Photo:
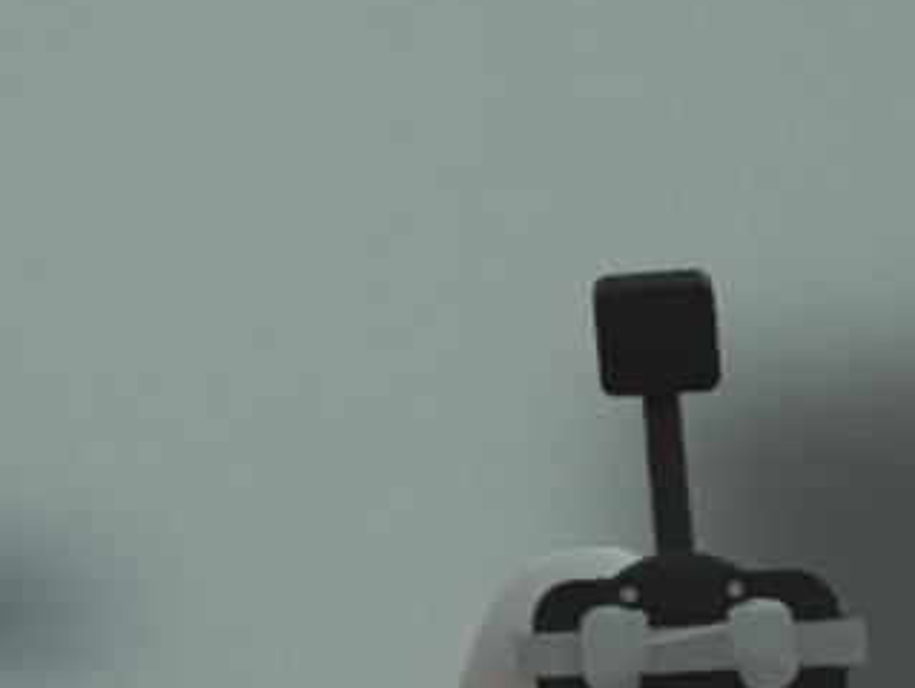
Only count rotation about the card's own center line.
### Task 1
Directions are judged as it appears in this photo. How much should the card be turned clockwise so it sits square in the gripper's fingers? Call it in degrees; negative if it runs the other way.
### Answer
8

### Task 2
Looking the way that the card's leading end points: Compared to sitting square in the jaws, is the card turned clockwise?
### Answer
Yes
